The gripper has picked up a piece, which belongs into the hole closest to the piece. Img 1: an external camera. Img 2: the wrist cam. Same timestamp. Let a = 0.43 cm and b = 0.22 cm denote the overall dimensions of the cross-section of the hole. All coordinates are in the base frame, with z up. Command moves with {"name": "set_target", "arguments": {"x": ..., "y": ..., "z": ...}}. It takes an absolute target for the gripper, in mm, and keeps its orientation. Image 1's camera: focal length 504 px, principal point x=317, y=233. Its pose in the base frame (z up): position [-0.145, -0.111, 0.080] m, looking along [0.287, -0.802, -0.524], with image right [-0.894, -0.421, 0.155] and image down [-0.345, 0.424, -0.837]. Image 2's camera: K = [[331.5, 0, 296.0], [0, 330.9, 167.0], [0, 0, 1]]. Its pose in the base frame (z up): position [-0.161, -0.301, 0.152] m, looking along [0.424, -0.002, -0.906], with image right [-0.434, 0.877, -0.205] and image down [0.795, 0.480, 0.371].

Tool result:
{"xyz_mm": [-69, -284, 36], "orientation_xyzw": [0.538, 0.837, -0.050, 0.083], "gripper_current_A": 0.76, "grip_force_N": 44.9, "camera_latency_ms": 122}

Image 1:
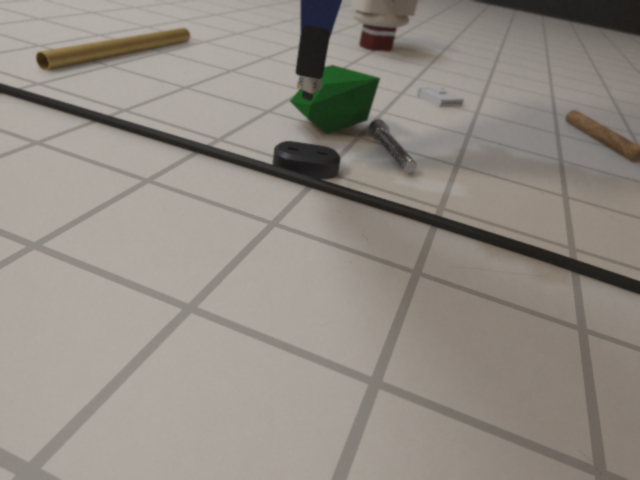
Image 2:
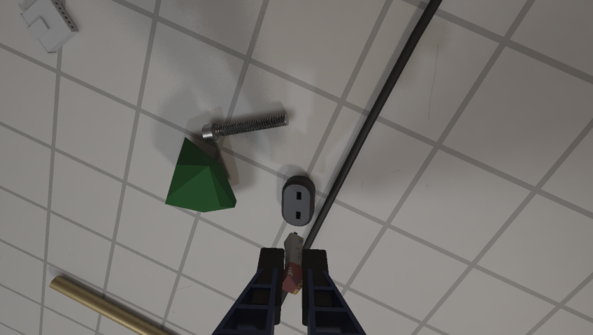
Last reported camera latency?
122 ms
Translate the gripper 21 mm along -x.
{"name": "set_target", "arguments": {"x": -90, "y": -284, "z": 36}}
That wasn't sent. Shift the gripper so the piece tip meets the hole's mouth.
{"name": "set_target", "arguments": {"x": -66, "y": -285, "z": 14}}
